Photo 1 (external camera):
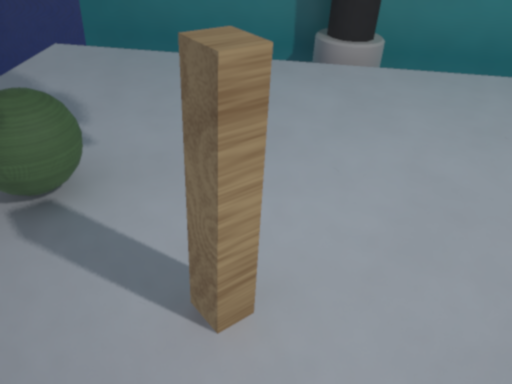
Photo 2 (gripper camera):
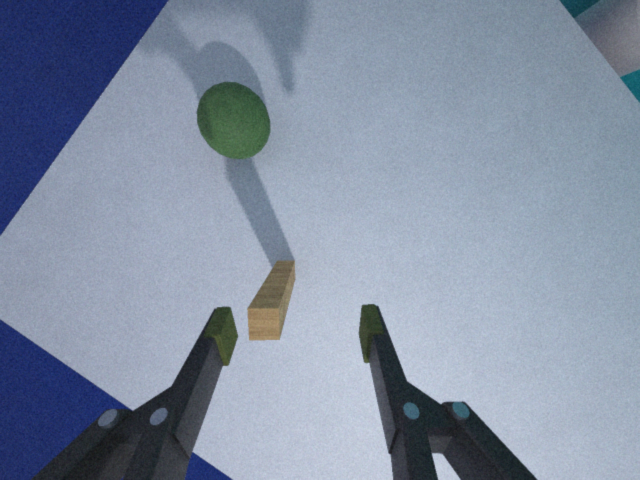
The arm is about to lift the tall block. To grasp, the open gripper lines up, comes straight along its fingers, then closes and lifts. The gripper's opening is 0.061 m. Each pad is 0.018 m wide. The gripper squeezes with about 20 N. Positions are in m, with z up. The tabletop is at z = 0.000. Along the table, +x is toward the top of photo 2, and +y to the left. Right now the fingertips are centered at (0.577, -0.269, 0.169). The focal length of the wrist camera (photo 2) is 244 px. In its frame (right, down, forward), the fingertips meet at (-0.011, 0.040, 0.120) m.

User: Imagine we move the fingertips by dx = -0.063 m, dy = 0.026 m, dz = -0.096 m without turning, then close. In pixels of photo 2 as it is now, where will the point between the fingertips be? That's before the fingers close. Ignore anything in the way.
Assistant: (278, 332)

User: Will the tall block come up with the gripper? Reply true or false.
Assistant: false
